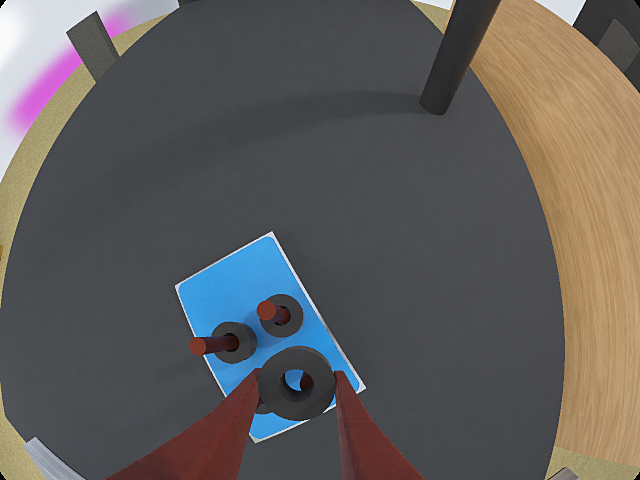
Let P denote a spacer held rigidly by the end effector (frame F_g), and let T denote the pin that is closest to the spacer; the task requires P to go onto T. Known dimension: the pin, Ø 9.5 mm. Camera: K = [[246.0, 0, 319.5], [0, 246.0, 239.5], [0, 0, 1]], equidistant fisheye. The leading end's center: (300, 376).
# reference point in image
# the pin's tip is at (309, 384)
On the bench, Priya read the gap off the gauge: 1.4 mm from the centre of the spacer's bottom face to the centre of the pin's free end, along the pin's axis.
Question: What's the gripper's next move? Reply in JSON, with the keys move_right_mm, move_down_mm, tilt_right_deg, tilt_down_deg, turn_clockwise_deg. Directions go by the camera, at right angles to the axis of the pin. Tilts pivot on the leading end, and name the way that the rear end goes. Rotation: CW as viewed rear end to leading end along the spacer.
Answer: {"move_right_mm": 4.4, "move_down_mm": 4.1, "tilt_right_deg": 0, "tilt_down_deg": 0, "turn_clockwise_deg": 0}
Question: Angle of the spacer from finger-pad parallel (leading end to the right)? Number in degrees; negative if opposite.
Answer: +0.5
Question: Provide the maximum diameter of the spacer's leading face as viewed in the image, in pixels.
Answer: 66 px
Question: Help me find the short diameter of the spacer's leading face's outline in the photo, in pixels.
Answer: 60 px
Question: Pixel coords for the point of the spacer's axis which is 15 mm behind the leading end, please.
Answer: (297, 383)
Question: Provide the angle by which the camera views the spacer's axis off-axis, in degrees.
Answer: 12.1 deg
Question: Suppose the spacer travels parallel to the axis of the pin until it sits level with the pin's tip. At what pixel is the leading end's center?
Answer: (300, 376)
